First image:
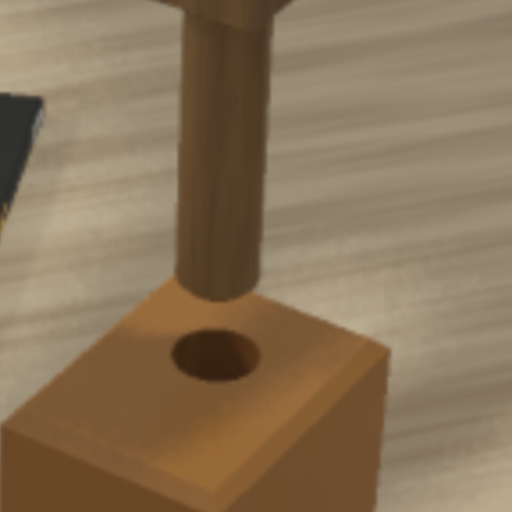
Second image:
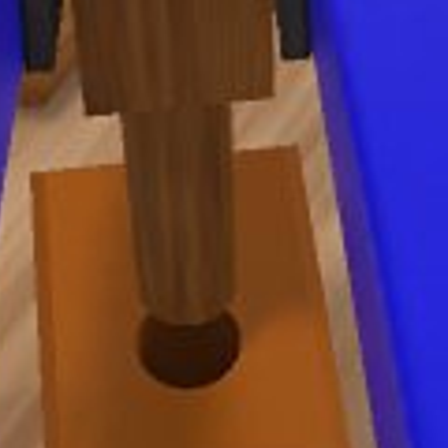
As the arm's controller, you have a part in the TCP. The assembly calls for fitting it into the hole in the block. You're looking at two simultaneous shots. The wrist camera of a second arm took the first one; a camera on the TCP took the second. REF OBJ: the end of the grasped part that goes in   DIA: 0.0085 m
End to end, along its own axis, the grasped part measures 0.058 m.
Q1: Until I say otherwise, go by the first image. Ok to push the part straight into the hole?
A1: Yes. It's lined up and straight, so slide it straight in.
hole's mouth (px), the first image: (216, 355)
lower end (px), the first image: (217, 283)
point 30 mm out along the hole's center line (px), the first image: (228, 96)
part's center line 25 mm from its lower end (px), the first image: (226, 61)
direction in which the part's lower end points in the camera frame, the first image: [-0.02, 0.73, 0.69]
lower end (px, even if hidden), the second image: (187, 286)
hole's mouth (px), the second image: (188, 341)
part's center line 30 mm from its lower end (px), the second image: (172, 62)
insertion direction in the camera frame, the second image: [0.05, 0.72, 0.69]
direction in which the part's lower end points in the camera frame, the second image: [0.05, 0.72, 0.69]
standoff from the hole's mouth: 8.7 mm
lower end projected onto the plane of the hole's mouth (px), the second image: (191, 341)
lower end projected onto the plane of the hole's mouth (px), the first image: (213, 354)

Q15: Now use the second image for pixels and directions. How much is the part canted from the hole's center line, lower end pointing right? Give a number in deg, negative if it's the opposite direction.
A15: 0

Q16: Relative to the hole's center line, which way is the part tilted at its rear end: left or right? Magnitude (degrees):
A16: 0°
